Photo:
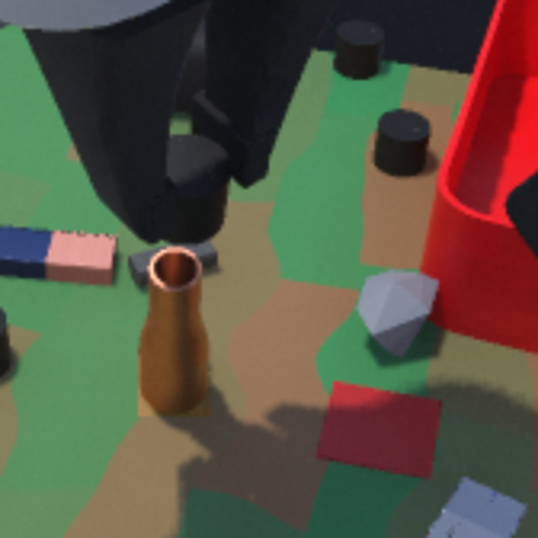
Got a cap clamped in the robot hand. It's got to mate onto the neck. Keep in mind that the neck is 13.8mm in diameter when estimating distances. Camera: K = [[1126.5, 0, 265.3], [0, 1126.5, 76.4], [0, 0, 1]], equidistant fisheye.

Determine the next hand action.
Swing the cap's rear end 2° left, pivoting on its leading end. Move the cap 2 mm left and 1 mm closer to the camera. Then slide it straight on.
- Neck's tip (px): (175, 268)
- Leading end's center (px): (183, 213)
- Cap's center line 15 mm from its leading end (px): (187, 172)
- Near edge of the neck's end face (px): (174, 290)
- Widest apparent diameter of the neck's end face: 54 px
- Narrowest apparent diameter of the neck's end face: 44 px
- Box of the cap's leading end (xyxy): [142, 182, 224, 246]
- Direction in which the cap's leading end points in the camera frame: [-0.11, 0.73, 0.67]
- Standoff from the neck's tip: 21 mm
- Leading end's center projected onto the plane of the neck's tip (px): (181, 265)
